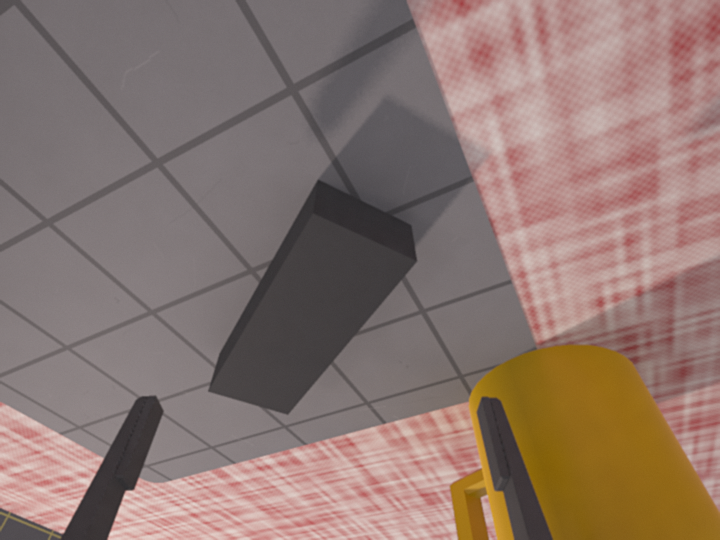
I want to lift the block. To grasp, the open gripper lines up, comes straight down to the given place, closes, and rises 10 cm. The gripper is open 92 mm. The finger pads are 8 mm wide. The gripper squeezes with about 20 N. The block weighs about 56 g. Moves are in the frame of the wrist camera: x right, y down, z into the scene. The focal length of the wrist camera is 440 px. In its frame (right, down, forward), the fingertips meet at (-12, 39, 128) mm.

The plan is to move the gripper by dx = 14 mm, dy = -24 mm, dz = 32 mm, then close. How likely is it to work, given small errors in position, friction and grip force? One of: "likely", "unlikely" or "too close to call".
too close to call

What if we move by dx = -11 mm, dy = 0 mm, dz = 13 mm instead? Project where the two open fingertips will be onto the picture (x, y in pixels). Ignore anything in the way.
(145, 390) and (433, 391)

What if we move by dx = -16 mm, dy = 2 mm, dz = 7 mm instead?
(117, 403) and (419, 404)

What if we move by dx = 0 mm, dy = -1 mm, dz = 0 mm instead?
(161, 398) and (478, 399)
